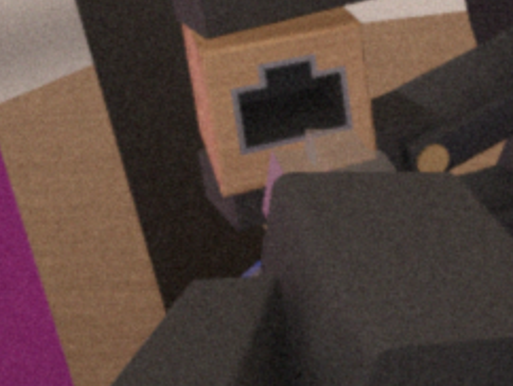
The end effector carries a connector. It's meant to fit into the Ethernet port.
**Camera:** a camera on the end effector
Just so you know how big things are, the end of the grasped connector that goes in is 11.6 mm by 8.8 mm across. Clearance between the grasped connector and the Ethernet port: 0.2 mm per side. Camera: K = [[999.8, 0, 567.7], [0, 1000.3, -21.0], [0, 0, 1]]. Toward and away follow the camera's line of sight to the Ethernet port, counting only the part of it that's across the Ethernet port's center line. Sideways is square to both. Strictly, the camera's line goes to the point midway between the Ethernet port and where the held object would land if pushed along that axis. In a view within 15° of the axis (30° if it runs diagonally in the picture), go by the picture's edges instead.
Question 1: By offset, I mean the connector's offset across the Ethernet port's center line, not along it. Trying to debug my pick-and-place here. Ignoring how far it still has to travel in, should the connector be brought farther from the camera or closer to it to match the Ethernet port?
Closer
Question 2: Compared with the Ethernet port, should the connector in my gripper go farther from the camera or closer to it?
It should go closer to the camera.
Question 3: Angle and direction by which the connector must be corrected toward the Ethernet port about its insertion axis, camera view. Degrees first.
15° counterclockwise
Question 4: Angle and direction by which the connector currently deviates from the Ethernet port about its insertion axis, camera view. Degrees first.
15° clockwise
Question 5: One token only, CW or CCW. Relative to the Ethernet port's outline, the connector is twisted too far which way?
CW
